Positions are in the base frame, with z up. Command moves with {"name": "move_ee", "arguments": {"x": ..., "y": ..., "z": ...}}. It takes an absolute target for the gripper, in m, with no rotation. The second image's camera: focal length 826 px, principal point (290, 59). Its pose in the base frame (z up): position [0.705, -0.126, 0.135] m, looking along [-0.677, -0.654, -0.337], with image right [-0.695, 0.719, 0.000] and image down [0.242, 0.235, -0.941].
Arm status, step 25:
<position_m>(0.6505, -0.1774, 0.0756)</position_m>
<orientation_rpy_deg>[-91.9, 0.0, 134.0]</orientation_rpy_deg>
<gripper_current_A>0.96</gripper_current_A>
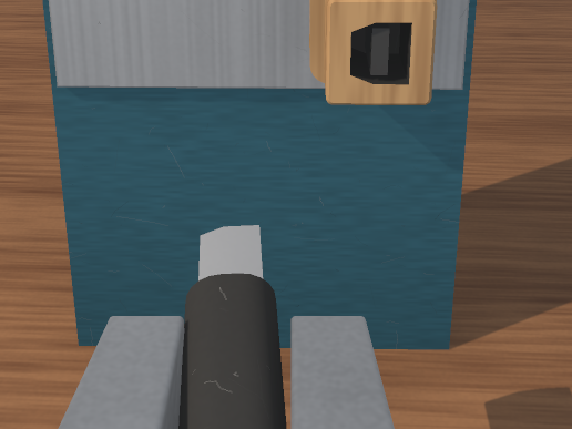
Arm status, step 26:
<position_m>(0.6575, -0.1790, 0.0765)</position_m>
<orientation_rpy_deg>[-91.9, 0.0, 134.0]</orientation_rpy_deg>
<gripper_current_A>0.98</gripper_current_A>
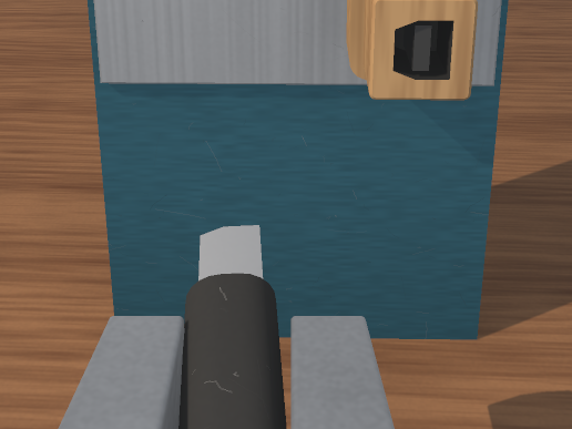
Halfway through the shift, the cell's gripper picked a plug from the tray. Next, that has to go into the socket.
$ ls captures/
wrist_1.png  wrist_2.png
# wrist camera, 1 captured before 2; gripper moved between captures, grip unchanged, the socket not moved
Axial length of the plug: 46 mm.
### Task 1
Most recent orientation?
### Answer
[-91.9, 0.0, 134.0]
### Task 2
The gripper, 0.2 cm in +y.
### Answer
{"name": "move_ee", "arguments": {"x": 0.6575, "y": -0.1770, "z": 0.0765}}
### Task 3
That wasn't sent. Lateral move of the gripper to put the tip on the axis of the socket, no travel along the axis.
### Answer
{"name": "move_ee", "arguments": {"x": 0.6406, "y": -0.1609, "z": 0.0979}}
